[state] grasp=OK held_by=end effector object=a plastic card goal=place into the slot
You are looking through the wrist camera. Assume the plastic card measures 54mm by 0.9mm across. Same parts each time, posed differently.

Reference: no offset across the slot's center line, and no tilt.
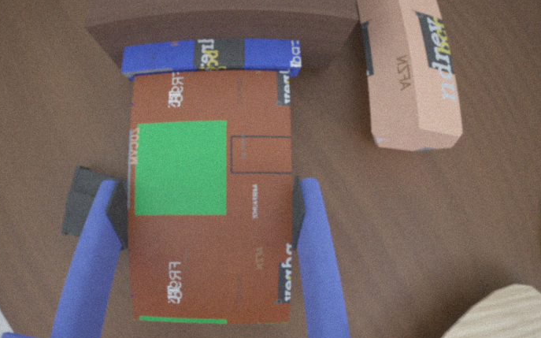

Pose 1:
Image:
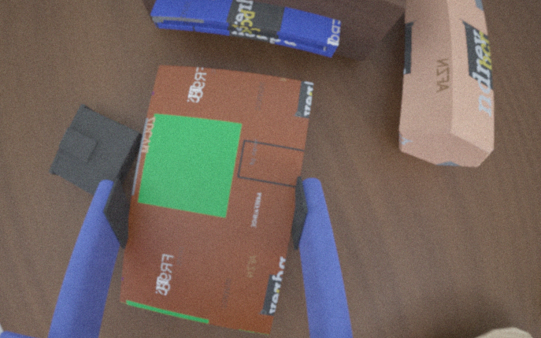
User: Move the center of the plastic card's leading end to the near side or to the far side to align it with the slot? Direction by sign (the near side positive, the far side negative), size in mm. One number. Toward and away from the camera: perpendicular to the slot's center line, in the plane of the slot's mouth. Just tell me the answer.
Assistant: 8.9
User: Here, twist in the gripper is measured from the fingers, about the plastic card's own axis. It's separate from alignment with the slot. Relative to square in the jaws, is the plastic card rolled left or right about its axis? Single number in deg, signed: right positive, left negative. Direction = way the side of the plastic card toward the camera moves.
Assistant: -4
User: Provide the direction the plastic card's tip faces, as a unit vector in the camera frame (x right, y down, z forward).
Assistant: [0.17, -0.98, -0.06]
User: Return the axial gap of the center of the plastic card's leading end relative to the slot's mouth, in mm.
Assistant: 11.2

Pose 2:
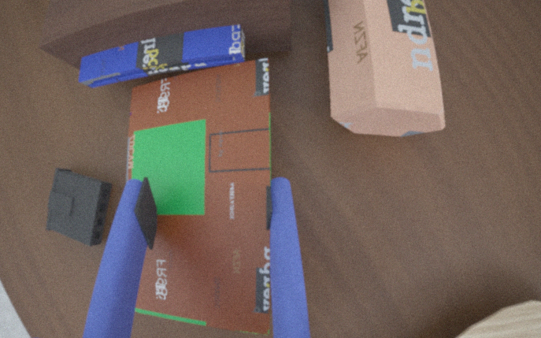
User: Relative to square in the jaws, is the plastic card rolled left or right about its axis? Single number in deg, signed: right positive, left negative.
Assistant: -21
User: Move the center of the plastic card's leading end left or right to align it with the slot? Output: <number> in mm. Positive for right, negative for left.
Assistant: -13.4
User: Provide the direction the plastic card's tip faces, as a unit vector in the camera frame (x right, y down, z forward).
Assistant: [0.00, -1.00, -0.02]
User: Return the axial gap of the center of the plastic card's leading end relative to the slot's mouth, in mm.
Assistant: 0.8

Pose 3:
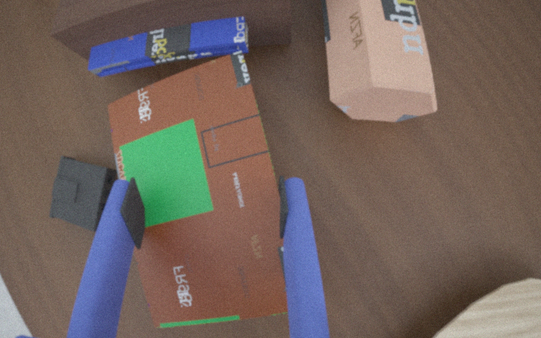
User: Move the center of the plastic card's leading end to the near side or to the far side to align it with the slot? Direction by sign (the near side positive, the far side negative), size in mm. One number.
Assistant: -1.4
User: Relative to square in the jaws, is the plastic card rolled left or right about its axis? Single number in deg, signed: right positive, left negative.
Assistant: -14
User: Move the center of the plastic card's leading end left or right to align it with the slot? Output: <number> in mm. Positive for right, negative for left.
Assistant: -2.8
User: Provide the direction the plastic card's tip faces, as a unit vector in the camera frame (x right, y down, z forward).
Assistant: [-0.23, -0.97, -0.01]
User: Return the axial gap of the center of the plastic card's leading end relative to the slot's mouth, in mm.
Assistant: 8.5

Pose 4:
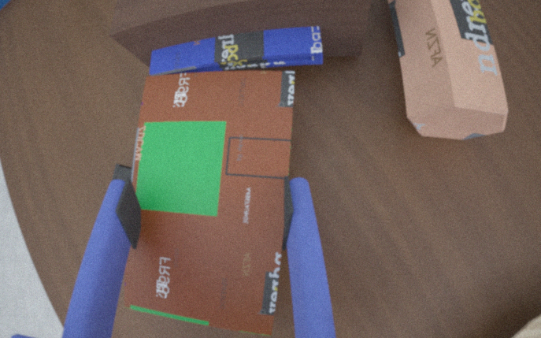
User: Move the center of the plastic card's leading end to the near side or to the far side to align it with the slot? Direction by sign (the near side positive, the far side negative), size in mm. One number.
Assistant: 0.4
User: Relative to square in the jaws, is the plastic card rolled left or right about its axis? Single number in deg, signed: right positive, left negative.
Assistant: -12
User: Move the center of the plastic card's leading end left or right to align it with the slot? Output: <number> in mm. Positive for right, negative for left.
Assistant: 5.8
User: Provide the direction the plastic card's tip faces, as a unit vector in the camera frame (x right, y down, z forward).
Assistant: [0.09, -1.00, -0.03]
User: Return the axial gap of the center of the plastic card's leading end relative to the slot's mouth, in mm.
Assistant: 2.4
